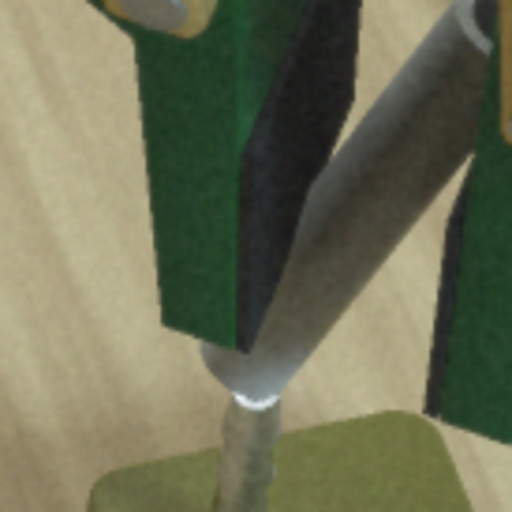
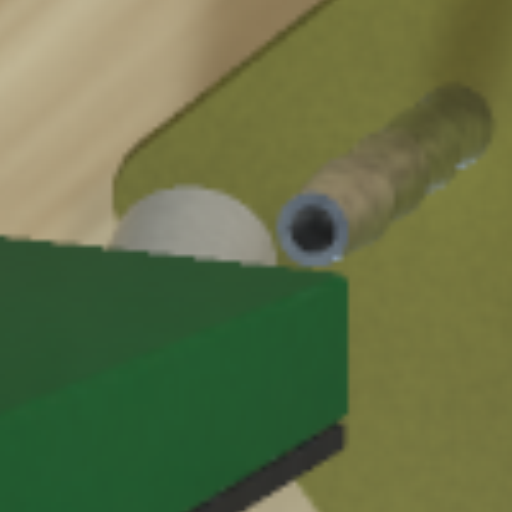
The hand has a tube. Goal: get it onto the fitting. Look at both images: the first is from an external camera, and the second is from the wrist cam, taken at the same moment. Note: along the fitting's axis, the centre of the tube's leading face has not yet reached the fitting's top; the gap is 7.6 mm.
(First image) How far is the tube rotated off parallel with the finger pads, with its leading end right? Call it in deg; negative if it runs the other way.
-19
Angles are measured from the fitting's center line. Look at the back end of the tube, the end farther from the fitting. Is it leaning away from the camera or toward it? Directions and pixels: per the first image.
Away
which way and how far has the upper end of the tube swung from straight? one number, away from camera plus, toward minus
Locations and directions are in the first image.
+5°
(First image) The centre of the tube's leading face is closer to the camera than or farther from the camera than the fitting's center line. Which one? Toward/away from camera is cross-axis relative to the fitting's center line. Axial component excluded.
Closer
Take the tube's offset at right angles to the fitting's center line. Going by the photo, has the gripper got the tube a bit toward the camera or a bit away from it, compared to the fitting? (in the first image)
A bit toward the camera, 2.8 mm.
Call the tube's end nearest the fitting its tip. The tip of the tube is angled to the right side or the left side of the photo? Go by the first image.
It is angled to the left side.
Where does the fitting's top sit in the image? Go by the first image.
(256, 389)
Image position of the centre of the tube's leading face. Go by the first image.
(243, 359)
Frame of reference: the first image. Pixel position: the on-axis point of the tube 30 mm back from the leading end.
(425, 124)
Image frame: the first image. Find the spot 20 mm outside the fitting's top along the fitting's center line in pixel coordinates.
(278, 233)
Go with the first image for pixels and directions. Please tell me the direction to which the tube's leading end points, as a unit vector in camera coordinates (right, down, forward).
[-0.38, 0.59, 0.71]
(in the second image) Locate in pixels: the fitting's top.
(313, 229)
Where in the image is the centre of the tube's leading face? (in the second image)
(194, 254)
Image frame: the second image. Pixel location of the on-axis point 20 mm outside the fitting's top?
(150, 350)
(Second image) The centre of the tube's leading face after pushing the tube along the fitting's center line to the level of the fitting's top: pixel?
(253, 214)
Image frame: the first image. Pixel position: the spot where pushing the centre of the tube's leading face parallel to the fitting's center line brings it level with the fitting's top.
(235, 416)
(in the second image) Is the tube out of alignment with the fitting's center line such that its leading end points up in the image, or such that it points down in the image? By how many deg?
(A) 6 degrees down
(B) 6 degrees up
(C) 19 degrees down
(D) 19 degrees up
D
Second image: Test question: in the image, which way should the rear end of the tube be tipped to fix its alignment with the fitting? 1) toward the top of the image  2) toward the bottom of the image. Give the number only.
1
